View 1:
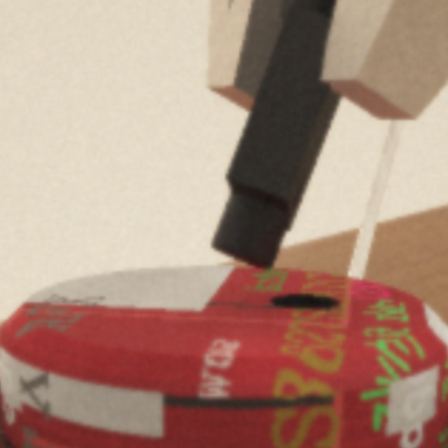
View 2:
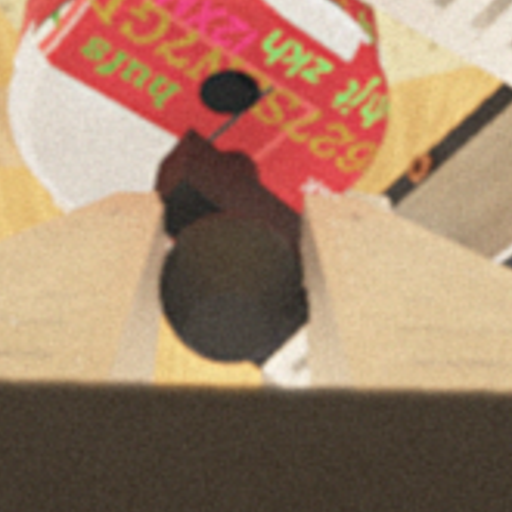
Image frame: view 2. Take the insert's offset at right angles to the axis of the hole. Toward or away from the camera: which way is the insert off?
Away from the camera
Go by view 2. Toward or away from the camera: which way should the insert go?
Toward the camera
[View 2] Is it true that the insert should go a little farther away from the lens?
No
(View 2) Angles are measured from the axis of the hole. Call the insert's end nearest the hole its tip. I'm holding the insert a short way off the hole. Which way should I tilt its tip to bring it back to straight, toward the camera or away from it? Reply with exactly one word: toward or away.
toward
